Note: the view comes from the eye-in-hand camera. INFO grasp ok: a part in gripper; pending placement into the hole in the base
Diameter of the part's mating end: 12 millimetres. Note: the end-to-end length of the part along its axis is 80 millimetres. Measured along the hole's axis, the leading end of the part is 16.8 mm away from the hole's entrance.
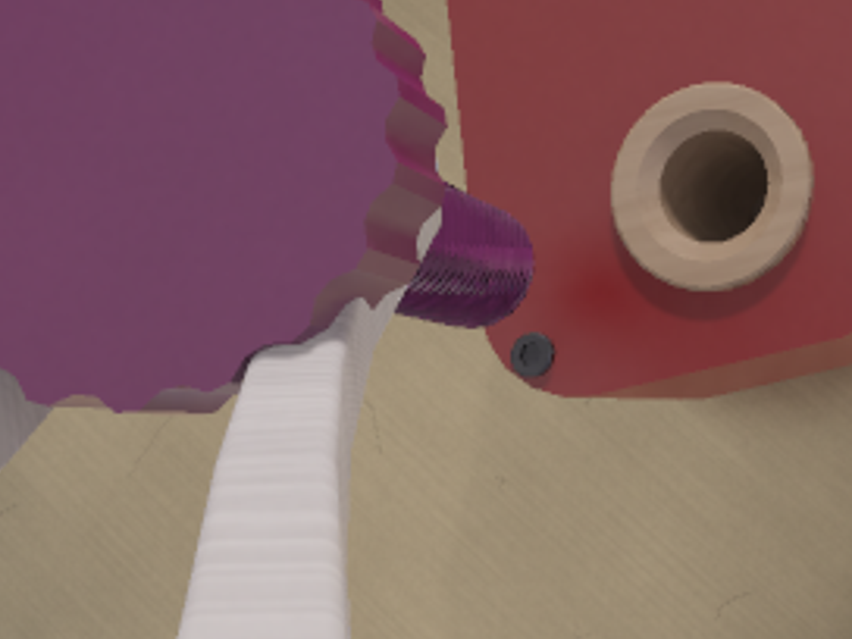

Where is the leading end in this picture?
(476, 267)
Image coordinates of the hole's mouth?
(709, 183)
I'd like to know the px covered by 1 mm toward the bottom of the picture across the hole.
9.5
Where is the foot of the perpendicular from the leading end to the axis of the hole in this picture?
(670, 164)
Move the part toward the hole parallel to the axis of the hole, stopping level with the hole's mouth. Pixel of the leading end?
(531, 279)
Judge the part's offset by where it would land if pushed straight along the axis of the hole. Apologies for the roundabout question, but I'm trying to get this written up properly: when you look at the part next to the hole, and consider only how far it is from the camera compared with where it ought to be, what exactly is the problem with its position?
It's too far from the camera
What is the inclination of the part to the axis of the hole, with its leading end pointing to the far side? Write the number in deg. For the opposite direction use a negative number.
6
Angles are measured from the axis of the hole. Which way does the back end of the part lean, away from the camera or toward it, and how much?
Toward the camera, 6 degrees.
